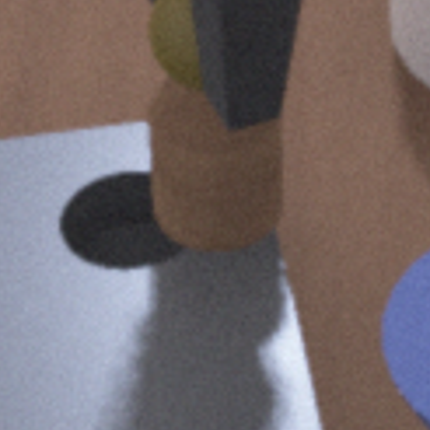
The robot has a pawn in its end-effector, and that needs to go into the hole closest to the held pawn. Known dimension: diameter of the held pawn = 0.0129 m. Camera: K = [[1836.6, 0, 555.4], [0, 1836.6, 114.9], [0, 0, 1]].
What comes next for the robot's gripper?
Swing the pawn's rear end 4.2 degrees to the far side, pivoting on its leading end. Move the pawn 0.0088 m left. Then push it straight in.
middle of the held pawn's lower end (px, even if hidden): (218, 206)
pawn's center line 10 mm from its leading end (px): (216, 139)
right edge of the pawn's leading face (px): (278, 200)
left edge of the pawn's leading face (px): (159, 211)
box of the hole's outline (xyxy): [59, 170, 201, 270]
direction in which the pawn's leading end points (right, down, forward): [-0.11, 0.69, 0.72]

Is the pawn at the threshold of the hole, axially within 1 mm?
yes
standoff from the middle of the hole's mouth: 0.0006 m
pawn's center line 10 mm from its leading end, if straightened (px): (213, 134)
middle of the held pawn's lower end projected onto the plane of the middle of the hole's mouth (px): (219, 210)
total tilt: 4.4 degrees
